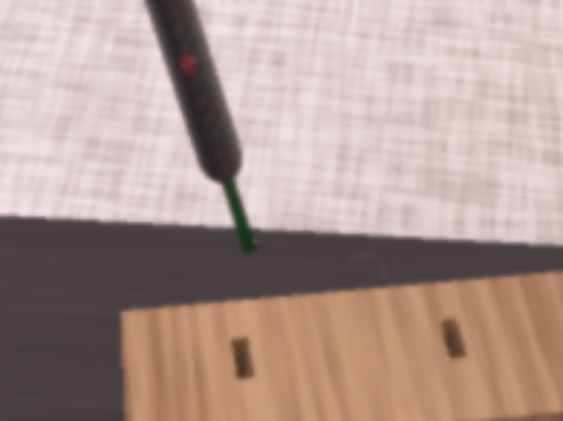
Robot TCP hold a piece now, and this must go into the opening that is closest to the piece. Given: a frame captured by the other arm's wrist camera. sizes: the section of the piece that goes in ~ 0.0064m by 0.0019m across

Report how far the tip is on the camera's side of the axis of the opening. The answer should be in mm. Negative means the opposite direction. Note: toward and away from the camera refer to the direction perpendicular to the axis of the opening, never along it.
-3.3
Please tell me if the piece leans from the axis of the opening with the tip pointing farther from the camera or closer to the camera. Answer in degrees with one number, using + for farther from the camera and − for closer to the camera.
-17
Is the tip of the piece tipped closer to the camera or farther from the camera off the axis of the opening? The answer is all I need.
Closer
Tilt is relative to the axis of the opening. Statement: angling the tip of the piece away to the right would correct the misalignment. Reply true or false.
false
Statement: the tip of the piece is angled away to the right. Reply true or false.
true
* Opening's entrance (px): (242, 357)
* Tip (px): (247, 241)
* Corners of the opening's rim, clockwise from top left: (230, 337), (247, 336), (254, 376), (237, 378)
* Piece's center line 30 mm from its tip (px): (182, 42)
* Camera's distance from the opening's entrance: 25.2 cm
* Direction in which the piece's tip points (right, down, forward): [0.26, 0.88, 0.40]
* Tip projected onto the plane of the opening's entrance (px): (243, 338)
